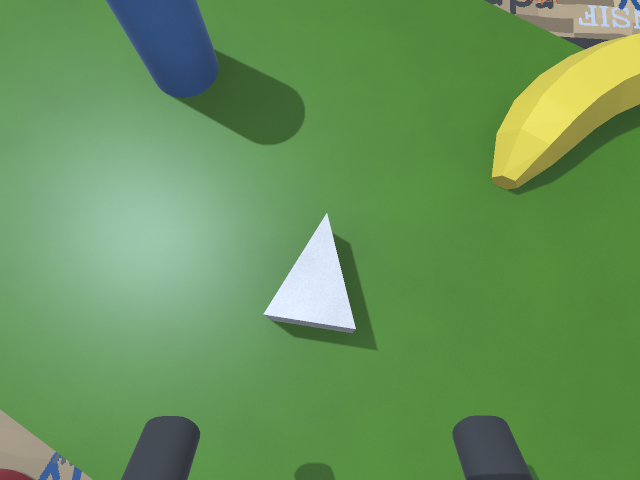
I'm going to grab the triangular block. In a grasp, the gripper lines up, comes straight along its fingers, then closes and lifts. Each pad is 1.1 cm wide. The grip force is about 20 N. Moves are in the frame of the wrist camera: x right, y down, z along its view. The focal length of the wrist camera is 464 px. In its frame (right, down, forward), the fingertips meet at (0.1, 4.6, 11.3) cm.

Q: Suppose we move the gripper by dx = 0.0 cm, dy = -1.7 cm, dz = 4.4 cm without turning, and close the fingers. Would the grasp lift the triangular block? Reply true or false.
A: false
